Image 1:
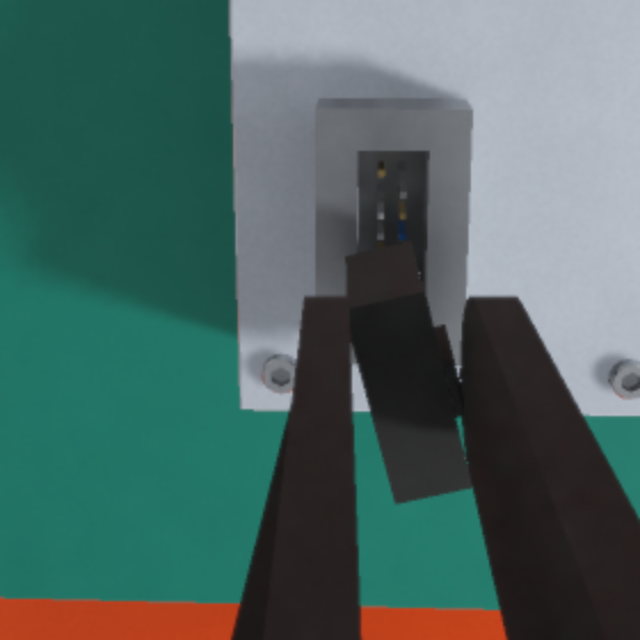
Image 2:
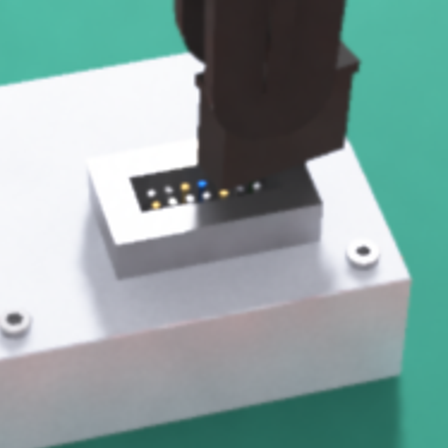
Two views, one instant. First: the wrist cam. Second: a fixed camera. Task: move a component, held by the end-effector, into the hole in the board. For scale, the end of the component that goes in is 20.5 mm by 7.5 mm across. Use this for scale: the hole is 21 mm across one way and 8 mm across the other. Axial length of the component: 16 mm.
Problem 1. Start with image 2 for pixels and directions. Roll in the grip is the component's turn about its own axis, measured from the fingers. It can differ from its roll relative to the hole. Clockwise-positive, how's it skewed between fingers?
-14°
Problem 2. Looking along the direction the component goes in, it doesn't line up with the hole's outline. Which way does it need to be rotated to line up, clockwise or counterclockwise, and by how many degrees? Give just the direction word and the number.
clockwise 14
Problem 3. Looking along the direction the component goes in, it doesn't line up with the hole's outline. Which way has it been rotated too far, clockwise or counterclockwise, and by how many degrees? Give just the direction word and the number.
counterclockwise 14
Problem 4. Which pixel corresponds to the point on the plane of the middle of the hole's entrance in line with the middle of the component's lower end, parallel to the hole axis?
(269, 165)
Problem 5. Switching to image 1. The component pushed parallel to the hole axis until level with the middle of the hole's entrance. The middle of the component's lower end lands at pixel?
(398, 323)
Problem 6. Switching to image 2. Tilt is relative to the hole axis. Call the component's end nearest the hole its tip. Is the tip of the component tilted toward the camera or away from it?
toward
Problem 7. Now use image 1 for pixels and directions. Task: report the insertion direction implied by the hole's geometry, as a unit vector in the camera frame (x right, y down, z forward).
[0.03, -0.24, 0.97]
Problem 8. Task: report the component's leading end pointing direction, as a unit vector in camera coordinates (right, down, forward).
[0.00, -0.28, 0.96]
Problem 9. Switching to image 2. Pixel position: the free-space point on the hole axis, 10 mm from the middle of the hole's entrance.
(205, 130)
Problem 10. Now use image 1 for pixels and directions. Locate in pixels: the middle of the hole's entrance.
(391, 241)
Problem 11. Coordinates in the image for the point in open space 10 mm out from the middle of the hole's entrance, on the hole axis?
(394, 270)
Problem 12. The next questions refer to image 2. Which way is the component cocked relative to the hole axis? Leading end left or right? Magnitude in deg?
2 deg left
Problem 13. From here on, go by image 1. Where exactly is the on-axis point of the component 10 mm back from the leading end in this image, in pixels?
(405, 371)
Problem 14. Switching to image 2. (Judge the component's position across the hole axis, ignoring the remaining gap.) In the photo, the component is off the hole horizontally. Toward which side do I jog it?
The left side
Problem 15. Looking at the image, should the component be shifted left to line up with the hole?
Yes
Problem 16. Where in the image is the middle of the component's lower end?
(270, 156)
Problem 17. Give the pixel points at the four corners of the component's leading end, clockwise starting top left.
(195, 162), (317, 120), (344, 150), (221, 194)
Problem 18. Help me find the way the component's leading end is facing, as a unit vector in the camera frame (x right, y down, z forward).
[-0.04, 0.66, 0.75]
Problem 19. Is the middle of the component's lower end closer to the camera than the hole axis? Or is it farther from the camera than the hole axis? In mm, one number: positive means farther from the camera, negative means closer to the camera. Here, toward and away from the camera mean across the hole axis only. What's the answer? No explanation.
3.8
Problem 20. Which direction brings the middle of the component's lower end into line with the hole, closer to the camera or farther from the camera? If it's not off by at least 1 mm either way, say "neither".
Closer
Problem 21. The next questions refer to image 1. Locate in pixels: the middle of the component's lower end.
(398, 329)
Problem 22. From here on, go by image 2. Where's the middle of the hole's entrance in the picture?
(204, 181)
